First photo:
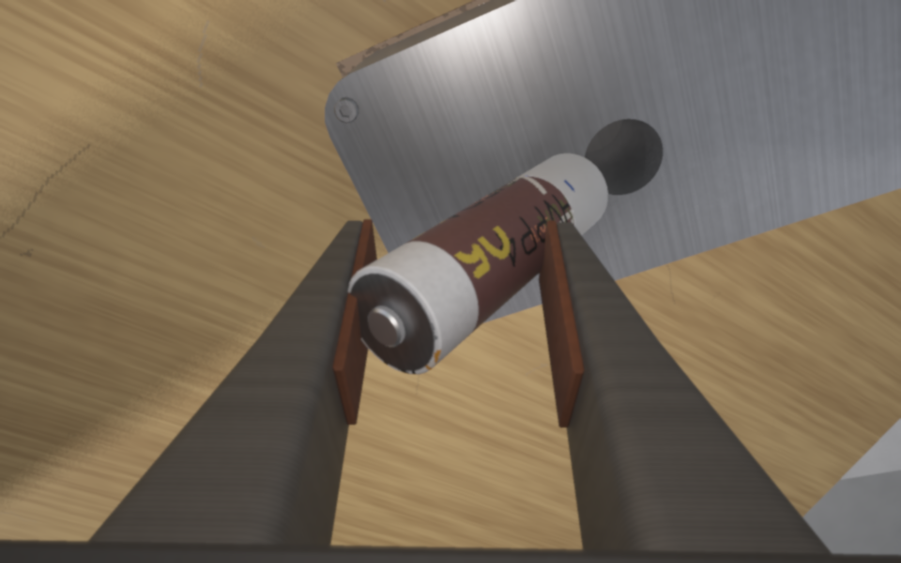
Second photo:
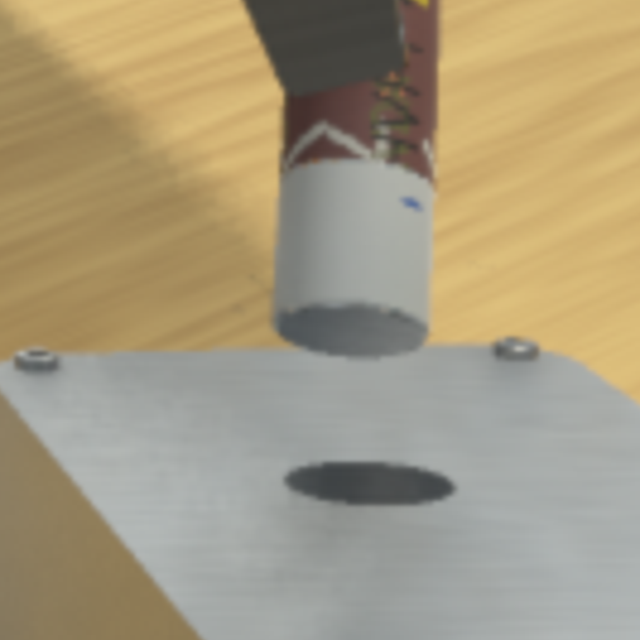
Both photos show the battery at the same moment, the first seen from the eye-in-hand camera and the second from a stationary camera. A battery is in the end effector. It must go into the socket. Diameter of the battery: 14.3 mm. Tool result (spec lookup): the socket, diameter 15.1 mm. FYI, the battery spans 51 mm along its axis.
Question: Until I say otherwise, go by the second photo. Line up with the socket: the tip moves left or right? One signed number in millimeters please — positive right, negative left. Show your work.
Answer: Tip at (349, 332), socket at (369, 483)
Gap along the axis ≈ 10.9 mm
Pushed straight in, it lands at (348, 448)
Its miss has a component of 21.0 px left
Scale that way ≈ 11.28 px/mm
Offset = 21.0 / 11.28 = 1.9 mm
=> 1.9

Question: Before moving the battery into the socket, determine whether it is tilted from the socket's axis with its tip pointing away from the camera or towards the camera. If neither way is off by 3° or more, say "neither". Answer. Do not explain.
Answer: towards

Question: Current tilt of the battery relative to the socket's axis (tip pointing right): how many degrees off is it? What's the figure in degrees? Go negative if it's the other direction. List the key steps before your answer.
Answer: Tip at (349, 332)
20 mm back along its center line: (358, 133)
If it were straight, that would be at (352, 118)
The difference has a component of 6.2 px right
At about 11.02 px/mm, that's 6.2 / 11.02 = 0.6 mm
Its rear end leans asin(0.6 / 20) = 2° that way, so its tip points left
=> -2

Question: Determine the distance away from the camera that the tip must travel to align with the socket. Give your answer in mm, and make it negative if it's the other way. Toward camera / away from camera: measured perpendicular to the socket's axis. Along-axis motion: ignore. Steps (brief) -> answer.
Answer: The second photo: tip at (349, 332), socket at (369, 483)
The first photo: tip at (570, 192), socket at (623, 158)
Let g be the gap along the axis, d the offset away from the second photo's camera, and s the offset to the right in the second photo
s ≈ -1.9 mm
In the second photo it looks 13.6 mm out along the axis: 0.97 g + 0.26 d = 13.6
In the first photo it looks -10.5 mm across the axis (right is positive): -0.77 d + 0.64 s = -10.5
Solving: g = 10.8 mm, d = 12.1 mm
=> -12.1

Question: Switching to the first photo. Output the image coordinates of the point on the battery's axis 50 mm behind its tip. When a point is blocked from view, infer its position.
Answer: (389, 323)

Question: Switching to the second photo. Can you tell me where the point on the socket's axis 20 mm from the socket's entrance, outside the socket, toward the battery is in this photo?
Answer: (371, 263)

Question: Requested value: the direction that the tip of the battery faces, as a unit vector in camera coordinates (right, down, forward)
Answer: [-0.14, 0.88, -0.46]

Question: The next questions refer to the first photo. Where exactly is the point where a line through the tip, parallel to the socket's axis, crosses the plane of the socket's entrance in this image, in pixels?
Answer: (560, 173)

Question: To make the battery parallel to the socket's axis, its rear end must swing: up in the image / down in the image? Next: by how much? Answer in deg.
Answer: up, 2°

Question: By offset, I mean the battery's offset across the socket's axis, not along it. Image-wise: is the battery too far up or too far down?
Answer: Too far down

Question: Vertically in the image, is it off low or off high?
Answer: Low
